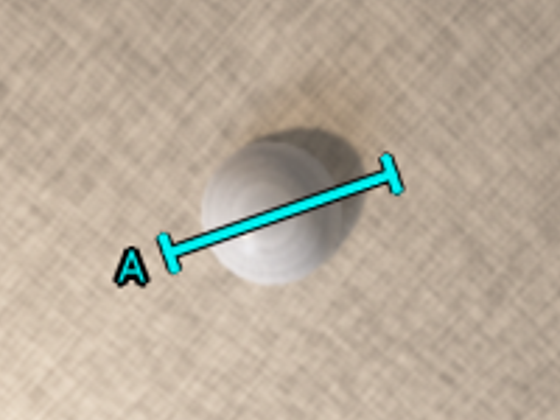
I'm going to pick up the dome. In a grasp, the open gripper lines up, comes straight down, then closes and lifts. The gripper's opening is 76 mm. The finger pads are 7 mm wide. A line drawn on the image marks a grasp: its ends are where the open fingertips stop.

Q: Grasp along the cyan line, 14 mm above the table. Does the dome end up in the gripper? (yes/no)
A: no
